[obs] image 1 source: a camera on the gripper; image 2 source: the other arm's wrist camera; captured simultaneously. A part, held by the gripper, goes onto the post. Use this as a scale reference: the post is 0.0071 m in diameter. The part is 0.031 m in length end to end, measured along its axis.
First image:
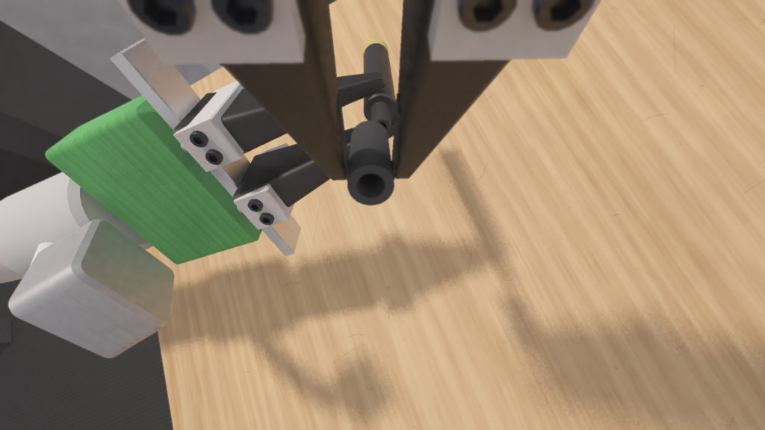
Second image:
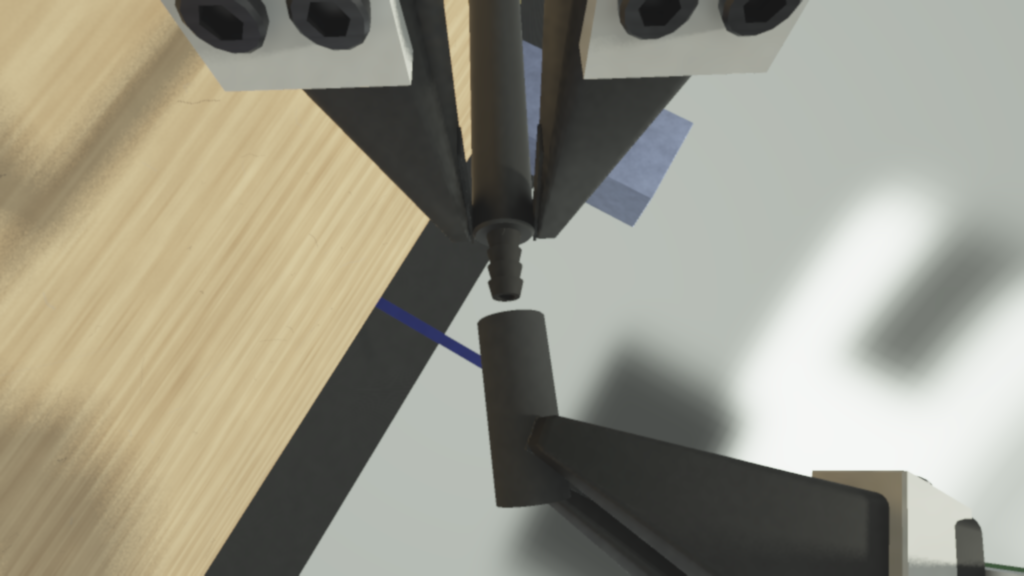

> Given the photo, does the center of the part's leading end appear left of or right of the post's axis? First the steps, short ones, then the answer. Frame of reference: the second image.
Leading end at (510, 318), post at (506, 297)
Gap along the axis ≈ 5.6 mm
Pushed straight on, it lands at (509, 289)
Its miss has a component of 3.5 px right
Scale that way ≈ 5.23 px/mm
Offset = 3.5 / 5.23 = 0.7 mm
So: Right
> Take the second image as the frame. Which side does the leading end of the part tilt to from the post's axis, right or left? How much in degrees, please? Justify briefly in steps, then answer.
Leading end at (510, 318)
30 mm back along its center line: (532, 493)
If it were straight, that would be at (518, 495)
The difference has a component of 14.6 px right
At about 6.09 px/mm, that's 14.6 / 6.09 = 2.4 mm
Its rear end leans asin(2.4 / 30) = 5° that way, so its leading end points left
So: Left, 5 deg
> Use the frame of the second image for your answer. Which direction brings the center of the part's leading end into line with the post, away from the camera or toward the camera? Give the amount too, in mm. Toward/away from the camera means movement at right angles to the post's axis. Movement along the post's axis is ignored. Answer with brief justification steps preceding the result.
The second image: leading end at (510, 318), post at (506, 297)
The first image: leading end at (369, 138), post at (381, 127)
Let g be the gap along the axis, d the offset away from the second image's camera, and s the offset to the right in the second image
s ≈ 0.7 mm
In the second image it looks 3.9 mm out along the axis: 0.95 g + 0.32 d = 3.9
In the first image it looks -4.3 mm across the axis (right is positive): 0.95 d - 0.32 s = -4.3
Solving: g = 5.6 mm, d = -4.3 mm
So: Away, 4.3 mm
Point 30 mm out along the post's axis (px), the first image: (385, 176)
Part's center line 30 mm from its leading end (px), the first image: (370, 183)
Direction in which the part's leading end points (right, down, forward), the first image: [-0.04, -0.59, 0.80]
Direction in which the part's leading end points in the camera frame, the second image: [-0.12, -0.95, 0.29]
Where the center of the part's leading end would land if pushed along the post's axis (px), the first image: (369, 130)
